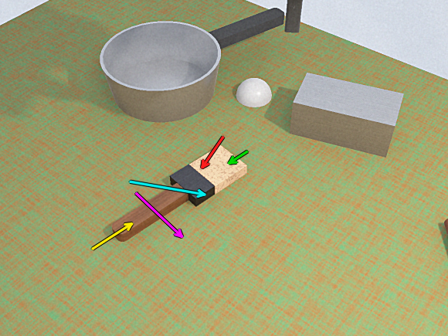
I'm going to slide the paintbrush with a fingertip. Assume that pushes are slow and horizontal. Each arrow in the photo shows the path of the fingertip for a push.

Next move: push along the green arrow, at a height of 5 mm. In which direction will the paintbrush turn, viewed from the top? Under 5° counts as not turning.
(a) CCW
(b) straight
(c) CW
b
